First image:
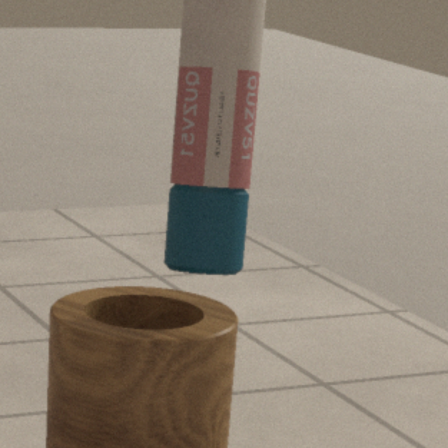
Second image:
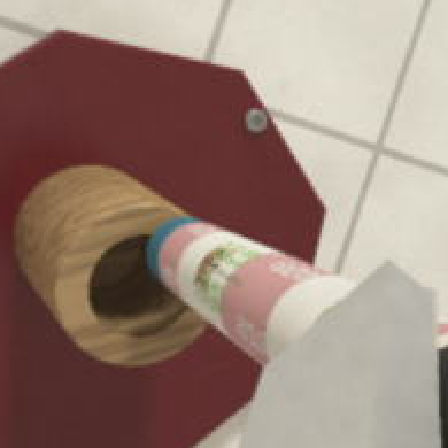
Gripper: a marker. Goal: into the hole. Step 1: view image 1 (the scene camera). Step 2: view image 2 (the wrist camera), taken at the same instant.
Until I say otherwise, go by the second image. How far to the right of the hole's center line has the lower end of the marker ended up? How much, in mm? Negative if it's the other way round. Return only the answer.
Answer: 5.9
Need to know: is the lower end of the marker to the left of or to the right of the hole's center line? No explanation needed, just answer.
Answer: Right
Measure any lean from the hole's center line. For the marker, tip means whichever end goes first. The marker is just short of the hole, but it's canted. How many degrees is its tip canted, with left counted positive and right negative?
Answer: -7°
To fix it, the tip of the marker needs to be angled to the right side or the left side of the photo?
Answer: It needs to be angled to the left side.
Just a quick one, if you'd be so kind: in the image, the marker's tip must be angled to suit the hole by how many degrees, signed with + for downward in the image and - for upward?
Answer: -8°
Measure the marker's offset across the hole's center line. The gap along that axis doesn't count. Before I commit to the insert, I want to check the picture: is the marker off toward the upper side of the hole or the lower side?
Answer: It's off toward the upper side in the picture.
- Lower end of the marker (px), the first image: [202, 271]
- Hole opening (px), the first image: [144, 311]
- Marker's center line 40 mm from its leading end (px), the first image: [222, 25]
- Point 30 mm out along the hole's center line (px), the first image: [154, 134]
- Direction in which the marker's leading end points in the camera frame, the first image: [-0.07, 0.97, 0.24]
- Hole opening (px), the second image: [142, 286]
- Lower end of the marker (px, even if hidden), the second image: [182, 252]
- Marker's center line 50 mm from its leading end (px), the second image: [244, 288]
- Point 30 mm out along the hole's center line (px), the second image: [191, 332]
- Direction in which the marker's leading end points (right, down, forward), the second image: [-0.40, -0.04, 0.92]
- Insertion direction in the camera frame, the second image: [-0.51, -0.17, 0.84]
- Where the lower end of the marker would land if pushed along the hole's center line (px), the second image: [171, 243]
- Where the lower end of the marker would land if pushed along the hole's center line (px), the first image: [199, 312]
